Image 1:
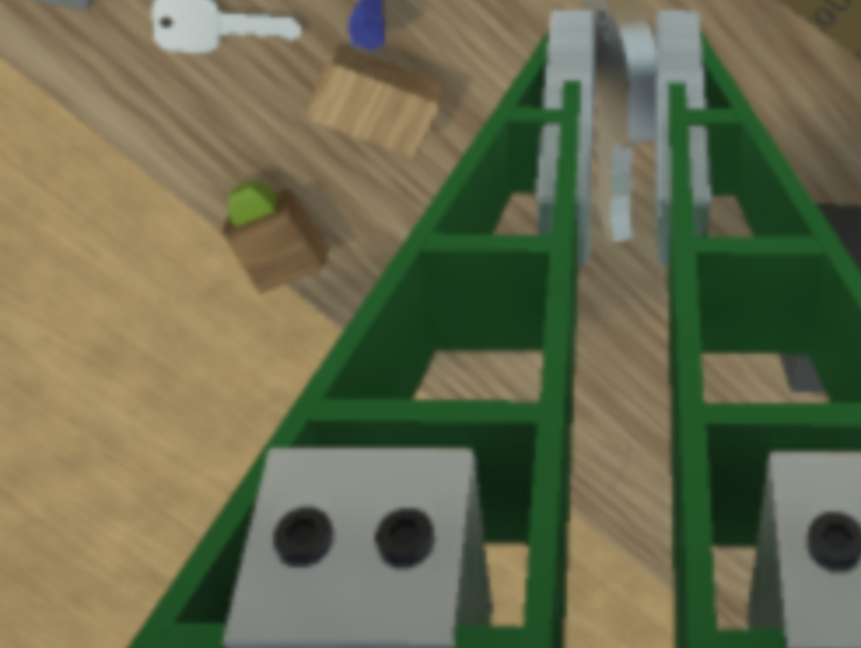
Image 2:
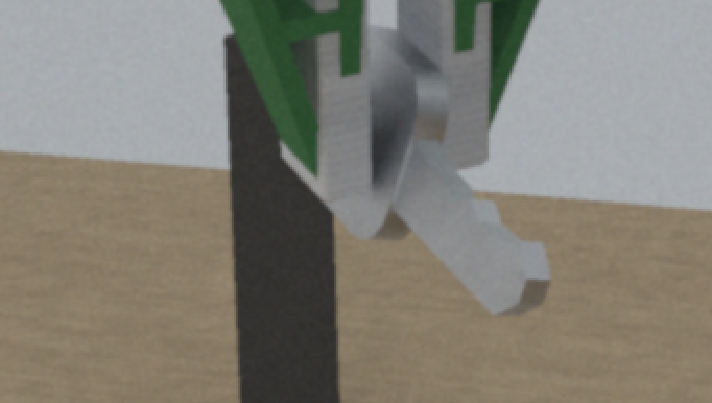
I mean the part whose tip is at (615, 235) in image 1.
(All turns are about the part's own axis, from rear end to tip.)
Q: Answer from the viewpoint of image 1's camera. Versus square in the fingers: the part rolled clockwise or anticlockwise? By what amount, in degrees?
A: Anticlockwise, 19°

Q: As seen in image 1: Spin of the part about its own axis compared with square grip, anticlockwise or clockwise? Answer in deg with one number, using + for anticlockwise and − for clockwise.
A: +19

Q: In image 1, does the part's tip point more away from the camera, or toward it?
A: Away
